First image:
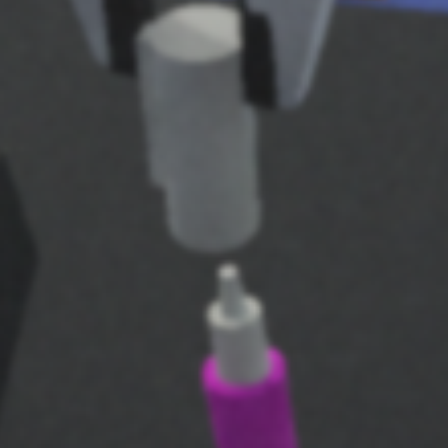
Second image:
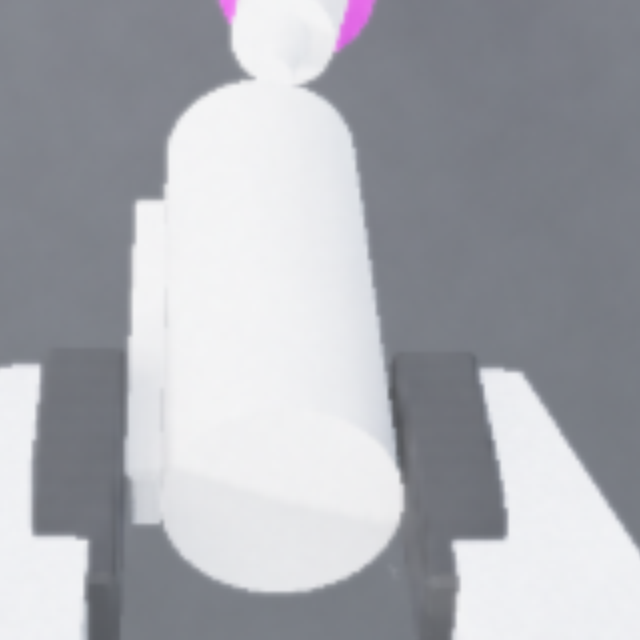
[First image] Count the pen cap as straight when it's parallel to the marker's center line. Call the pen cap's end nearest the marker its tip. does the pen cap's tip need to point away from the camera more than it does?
no
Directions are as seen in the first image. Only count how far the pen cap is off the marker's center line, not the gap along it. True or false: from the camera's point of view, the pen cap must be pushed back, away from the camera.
True
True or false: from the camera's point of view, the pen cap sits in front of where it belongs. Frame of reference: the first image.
True
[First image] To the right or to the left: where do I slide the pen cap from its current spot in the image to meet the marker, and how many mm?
To the right, 1.1 mm
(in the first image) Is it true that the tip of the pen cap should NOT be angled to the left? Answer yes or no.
yes
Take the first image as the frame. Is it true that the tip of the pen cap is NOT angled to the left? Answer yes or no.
no
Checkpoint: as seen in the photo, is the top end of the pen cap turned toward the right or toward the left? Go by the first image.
right
